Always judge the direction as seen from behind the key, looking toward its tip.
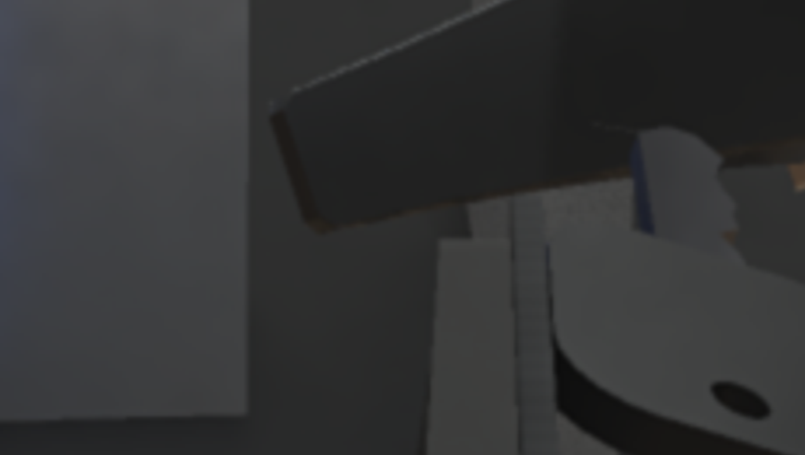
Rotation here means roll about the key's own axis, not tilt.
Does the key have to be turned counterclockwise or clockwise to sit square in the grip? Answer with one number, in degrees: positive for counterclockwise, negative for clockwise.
19

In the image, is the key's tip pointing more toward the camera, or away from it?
Away

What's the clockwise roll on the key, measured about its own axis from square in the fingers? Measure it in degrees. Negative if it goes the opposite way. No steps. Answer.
19
